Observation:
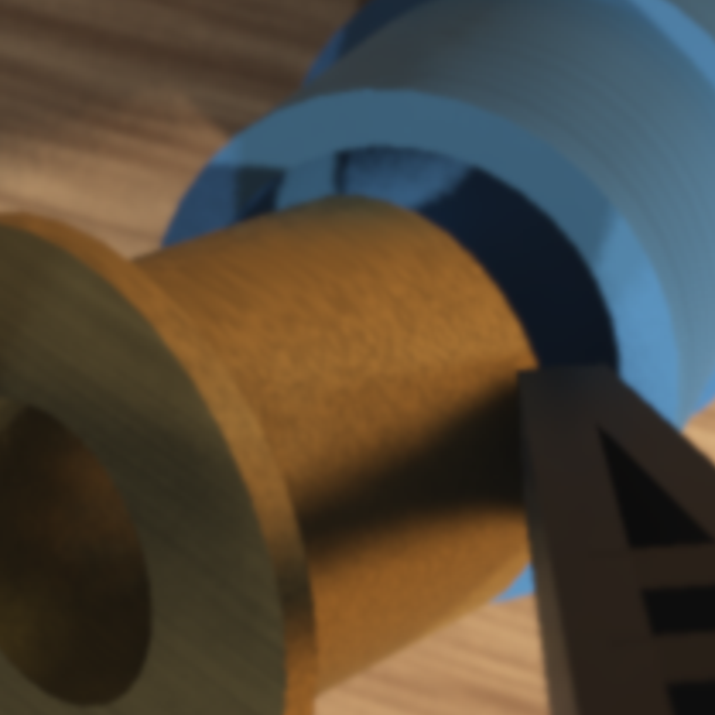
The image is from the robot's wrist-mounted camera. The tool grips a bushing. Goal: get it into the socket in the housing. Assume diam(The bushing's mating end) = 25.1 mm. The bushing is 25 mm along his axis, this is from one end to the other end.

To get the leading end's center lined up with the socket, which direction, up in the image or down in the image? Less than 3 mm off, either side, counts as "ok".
ok
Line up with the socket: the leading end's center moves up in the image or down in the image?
Up
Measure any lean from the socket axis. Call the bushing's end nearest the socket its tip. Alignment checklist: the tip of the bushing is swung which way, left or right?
right
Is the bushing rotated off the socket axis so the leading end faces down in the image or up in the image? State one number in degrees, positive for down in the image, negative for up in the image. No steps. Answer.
0.6
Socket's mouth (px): (404, 359)
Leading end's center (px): (380, 409)
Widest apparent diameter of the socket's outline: 443 px
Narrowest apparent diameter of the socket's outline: 387 px
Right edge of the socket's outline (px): (621, 387)
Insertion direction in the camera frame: [0.32, -0.36, 0.87]
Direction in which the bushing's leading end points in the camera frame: [0.68, -0.27, 0.68]
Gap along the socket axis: 5 mm
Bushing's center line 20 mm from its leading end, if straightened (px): (249, 566)
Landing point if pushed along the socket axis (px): (409, 374)
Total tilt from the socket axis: 23.7°
